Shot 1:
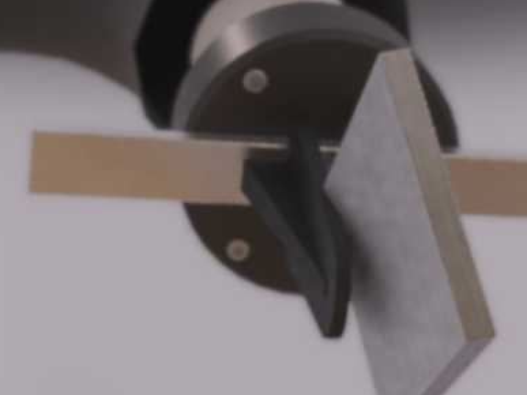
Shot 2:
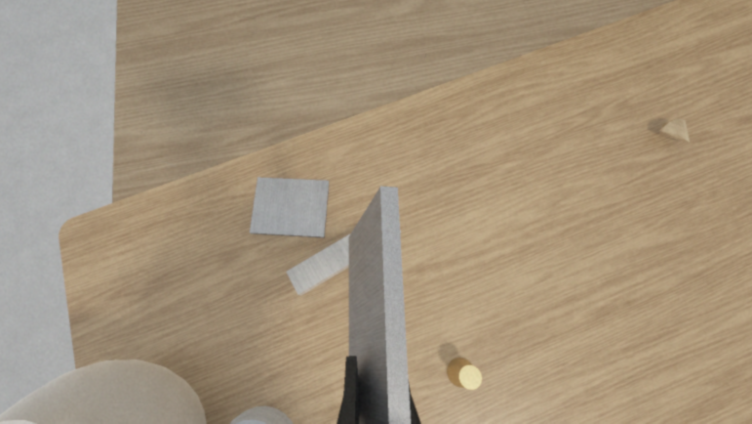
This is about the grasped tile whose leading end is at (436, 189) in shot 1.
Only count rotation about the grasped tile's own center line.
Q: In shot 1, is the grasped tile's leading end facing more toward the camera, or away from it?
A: toward
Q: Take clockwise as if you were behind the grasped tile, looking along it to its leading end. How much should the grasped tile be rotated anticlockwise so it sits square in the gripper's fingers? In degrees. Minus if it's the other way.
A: 13.9
